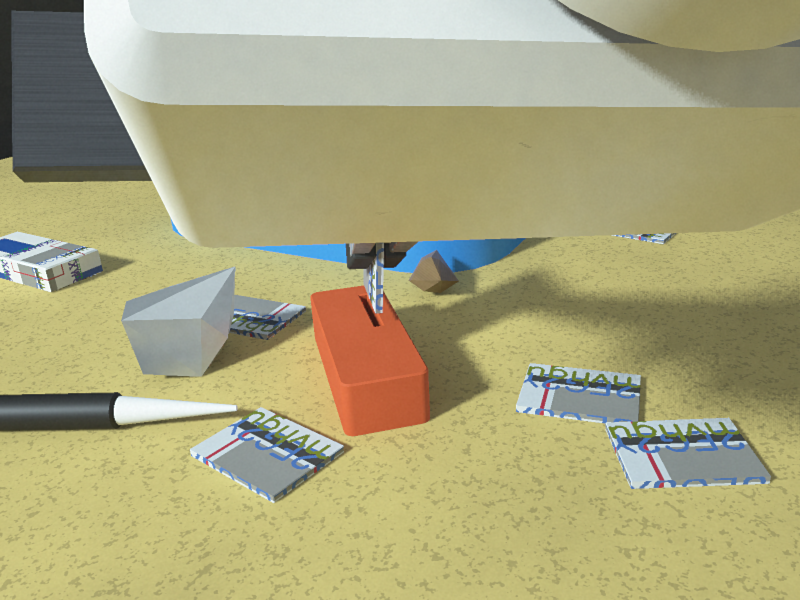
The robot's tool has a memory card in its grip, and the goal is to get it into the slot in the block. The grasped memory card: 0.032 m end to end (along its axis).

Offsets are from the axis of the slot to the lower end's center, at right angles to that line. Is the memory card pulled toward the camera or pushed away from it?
pulled
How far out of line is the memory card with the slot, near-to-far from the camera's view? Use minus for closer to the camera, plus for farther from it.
-1.8 mm
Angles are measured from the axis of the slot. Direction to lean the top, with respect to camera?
Toward the camera.
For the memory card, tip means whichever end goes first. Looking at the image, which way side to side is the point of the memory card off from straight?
Left
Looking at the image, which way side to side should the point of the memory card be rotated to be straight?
Right
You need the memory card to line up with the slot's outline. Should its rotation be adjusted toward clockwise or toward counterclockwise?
It should be adjusted toward counterclockwise.
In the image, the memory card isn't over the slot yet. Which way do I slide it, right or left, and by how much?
Left, 0.9 mm
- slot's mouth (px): (370, 309)
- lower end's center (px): (372, 298)
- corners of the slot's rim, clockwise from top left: (359, 294), (366, 293), (382, 325), (374, 326)
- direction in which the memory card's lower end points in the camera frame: [-0.03, 0.92, 0.39]
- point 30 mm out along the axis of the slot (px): (363, 217)
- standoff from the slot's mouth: 4.4 mm
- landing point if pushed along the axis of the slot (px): (373, 311)
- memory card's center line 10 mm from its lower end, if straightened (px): (370, 268)
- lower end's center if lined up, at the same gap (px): (369, 296)
